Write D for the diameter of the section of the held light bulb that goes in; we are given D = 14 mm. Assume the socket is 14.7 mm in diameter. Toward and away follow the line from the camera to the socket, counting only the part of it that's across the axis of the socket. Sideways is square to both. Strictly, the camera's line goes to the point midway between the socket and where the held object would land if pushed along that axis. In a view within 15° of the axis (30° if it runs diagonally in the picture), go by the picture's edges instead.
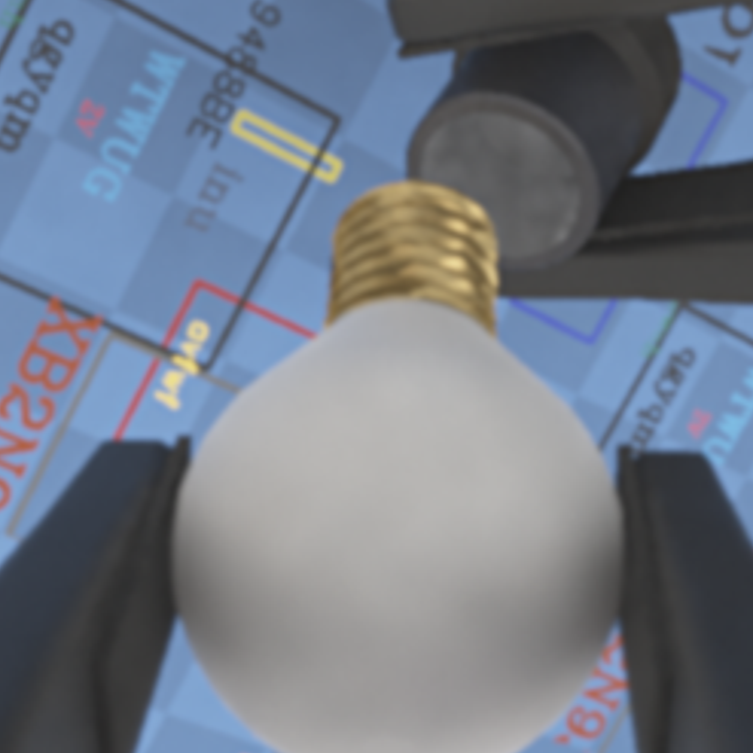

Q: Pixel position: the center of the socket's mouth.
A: (498, 187)
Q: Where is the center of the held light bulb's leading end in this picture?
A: (414, 238)
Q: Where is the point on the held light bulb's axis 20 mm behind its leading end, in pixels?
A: (405, 421)
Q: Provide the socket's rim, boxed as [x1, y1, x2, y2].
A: [421, 113, 578, 256]
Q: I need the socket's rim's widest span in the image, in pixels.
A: 167
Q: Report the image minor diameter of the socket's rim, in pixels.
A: 133
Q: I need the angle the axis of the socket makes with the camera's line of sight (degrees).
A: 37
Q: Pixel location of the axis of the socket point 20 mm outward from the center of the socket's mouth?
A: (418, 317)
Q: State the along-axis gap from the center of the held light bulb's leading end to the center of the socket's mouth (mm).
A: 11.2
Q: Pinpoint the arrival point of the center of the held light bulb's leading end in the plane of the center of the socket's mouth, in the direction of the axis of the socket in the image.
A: (459, 170)
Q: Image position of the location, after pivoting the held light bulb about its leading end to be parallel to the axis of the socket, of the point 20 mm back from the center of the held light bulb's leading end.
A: (319, 383)
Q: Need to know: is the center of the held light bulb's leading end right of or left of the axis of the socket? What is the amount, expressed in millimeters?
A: 3.7 mm left
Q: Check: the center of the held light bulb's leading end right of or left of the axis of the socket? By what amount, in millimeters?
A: 3.7 mm left
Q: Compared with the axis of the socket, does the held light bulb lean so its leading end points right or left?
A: Left
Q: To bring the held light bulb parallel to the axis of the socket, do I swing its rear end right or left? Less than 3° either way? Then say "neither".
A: Left
